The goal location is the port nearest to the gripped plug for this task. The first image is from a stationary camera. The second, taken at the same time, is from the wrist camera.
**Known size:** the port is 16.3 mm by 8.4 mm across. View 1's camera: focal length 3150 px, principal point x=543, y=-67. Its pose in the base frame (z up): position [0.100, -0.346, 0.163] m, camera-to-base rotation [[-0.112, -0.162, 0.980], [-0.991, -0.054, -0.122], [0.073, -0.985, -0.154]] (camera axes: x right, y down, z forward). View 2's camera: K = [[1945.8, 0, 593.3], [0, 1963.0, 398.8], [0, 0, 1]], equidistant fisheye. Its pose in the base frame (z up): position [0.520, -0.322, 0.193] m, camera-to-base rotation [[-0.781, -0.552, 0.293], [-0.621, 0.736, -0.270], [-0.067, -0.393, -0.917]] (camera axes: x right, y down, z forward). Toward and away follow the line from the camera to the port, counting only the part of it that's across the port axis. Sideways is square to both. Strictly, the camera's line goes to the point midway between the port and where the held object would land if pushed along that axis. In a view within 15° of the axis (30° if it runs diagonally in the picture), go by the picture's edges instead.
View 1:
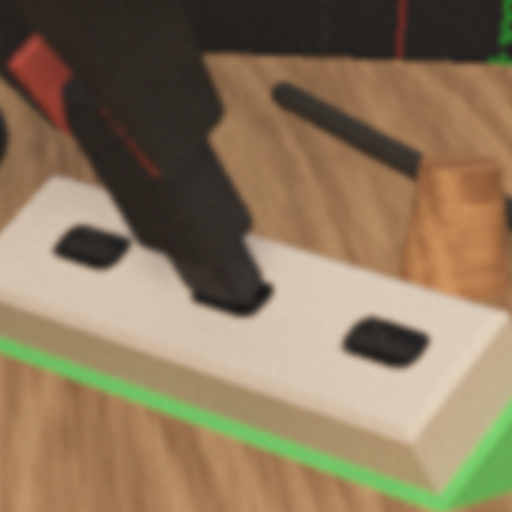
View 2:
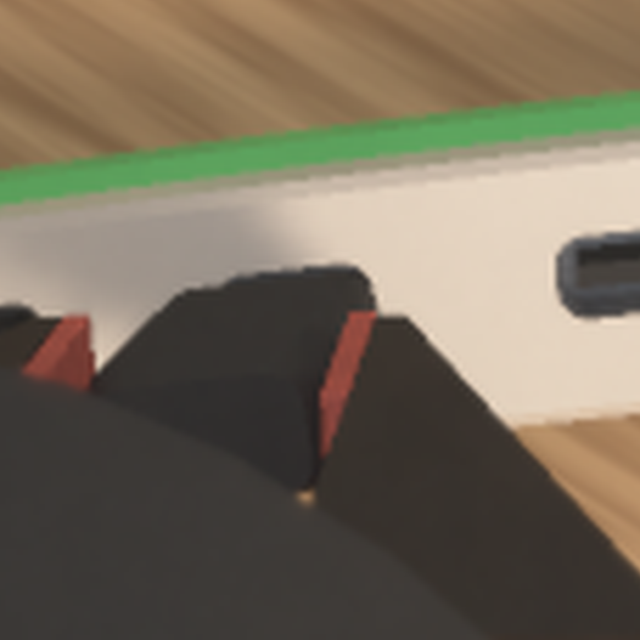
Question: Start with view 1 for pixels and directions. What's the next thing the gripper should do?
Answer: It's lined up and straight, so guide it straight in.

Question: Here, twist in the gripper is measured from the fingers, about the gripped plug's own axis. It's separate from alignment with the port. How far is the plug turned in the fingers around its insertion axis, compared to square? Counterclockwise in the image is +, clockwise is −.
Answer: 6°
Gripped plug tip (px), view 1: x=223, y=280
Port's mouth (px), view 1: x=232, y=293
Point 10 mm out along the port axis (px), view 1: x=208, y=251
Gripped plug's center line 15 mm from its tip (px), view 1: x=187, y=217
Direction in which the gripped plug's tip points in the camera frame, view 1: [0.34, 0.74, 0.59]
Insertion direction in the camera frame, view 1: [0.34, 0.74, 0.59]
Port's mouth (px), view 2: x=295, y=310
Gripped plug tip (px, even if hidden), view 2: x=290, y=319
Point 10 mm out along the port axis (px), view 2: x=279, y=332
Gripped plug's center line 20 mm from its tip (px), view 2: x=257, y=366
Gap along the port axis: 0.0033 m
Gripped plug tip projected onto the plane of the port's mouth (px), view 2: x=295, y=312
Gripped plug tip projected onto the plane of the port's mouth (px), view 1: x=231, y=293

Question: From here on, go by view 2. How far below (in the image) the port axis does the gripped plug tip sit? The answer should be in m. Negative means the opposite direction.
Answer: 0.0002
